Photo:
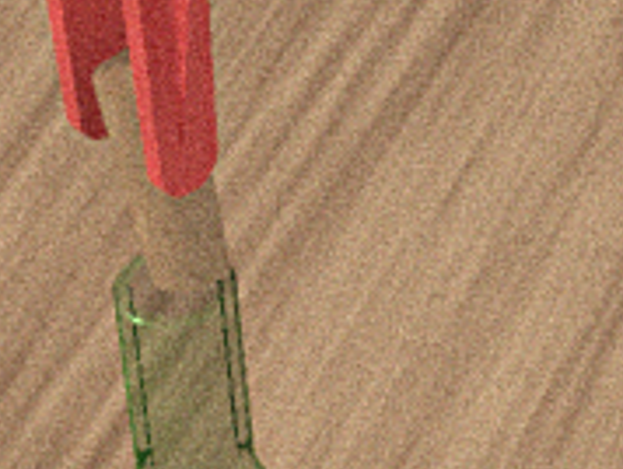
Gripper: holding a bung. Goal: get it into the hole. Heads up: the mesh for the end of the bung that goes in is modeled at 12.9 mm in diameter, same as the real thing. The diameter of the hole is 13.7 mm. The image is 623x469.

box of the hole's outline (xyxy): [128, 252, 221, 316]
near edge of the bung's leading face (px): (193, 291)
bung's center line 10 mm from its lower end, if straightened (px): (185, 217)
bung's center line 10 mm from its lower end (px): (176, 213)
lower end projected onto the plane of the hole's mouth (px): (191, 275)
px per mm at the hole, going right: 6.9
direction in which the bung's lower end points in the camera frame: [0.18, 0.85, 0.50]
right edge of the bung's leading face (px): (230, 260)
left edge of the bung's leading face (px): (151, 277)
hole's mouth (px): (174, 284)

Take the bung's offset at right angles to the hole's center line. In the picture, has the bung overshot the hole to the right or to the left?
It has overshot to the right.

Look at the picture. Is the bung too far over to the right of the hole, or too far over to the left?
right
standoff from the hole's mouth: 1 mm
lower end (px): (191, 269)
